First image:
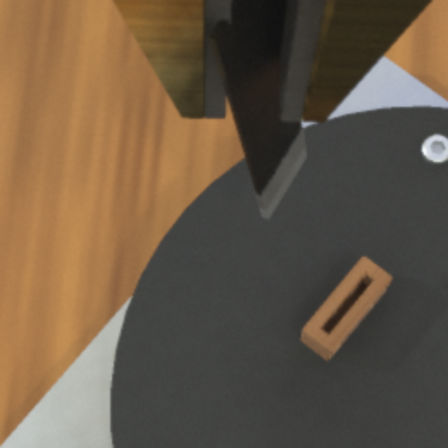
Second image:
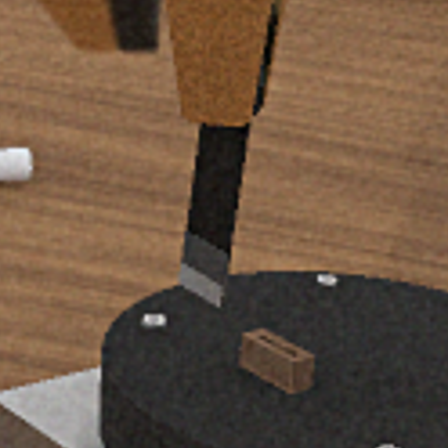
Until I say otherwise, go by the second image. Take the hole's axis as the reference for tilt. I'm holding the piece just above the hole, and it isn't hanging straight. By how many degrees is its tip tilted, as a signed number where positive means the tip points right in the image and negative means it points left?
-4°
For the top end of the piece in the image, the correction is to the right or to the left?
left
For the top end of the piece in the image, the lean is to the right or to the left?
right
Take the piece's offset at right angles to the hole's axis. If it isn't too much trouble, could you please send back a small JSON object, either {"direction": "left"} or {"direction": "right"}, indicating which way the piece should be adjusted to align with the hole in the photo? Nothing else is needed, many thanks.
{"direction": "right"}
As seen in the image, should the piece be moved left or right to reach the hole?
Right
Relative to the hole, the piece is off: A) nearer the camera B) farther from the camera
A
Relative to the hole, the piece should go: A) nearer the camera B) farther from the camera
B
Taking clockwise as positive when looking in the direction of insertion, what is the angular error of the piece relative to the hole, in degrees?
-8°
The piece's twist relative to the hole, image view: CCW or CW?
CCW
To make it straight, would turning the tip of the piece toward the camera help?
Yes
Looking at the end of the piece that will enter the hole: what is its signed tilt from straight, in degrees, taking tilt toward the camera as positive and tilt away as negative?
-7°
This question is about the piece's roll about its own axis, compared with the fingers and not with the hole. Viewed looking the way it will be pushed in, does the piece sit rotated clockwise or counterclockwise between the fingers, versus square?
clockwise
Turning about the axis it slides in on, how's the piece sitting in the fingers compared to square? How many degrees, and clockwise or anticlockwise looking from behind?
30 degrees clockwise
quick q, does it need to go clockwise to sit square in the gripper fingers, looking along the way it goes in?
no
